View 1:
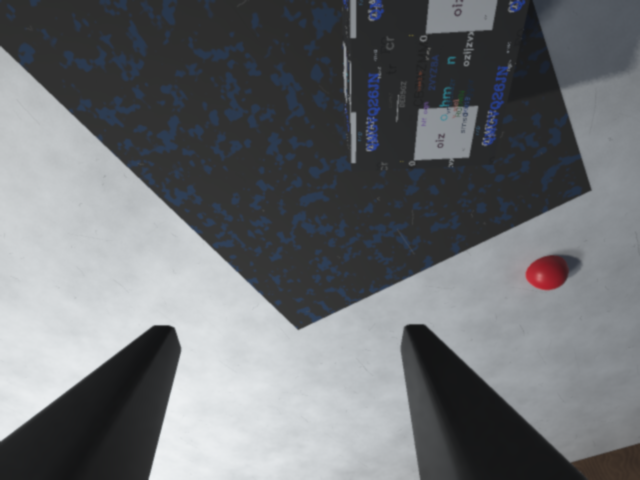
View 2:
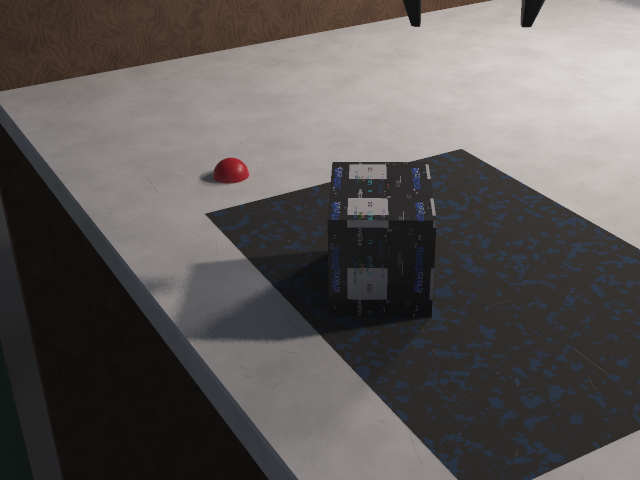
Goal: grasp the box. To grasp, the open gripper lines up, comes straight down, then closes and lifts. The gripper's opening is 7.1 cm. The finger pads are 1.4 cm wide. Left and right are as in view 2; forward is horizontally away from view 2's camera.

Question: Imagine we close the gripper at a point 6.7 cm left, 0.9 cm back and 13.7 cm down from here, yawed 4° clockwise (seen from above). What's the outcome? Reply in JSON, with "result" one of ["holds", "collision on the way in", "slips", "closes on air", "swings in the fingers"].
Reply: {"result": "collision on the way in"}
